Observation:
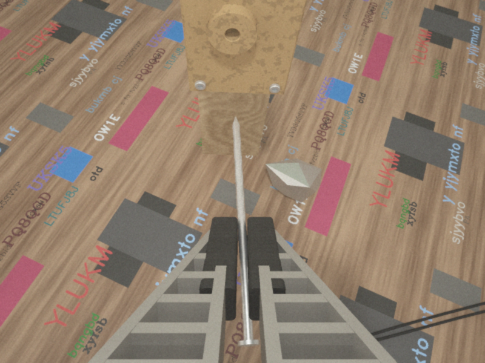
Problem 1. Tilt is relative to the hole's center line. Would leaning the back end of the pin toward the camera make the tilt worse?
Yes

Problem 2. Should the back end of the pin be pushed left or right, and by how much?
Left, 3°

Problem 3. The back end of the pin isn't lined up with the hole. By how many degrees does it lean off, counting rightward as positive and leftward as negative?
+3°

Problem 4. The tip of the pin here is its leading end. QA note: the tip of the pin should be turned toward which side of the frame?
Right

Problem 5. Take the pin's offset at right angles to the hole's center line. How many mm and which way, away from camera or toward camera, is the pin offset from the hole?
10.3 mm away from the camera.

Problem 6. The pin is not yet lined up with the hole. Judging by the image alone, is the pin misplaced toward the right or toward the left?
Toward the right

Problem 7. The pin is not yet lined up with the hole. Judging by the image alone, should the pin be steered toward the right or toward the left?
Toward the left
